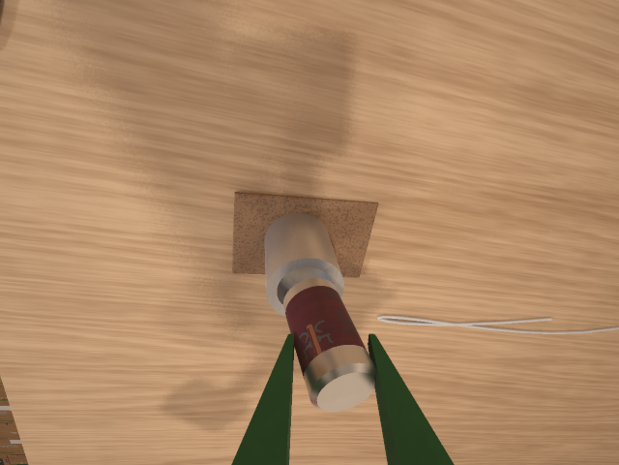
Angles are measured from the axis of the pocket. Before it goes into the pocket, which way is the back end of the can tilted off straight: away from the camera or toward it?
The back end is tilted 3° away from the camera.
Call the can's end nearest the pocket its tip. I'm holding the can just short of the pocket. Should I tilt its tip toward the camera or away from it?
Away from the camera.
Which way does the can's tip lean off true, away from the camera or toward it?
Toward
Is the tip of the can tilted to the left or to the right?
The tip is tilted to the left.
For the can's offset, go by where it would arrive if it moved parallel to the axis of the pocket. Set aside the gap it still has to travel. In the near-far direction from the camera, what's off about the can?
It's too near the camera.
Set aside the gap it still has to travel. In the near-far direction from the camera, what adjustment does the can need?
Move it farther from the camera.
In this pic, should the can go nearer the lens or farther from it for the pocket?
Farther
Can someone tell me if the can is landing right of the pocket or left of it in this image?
It's landing right of it.
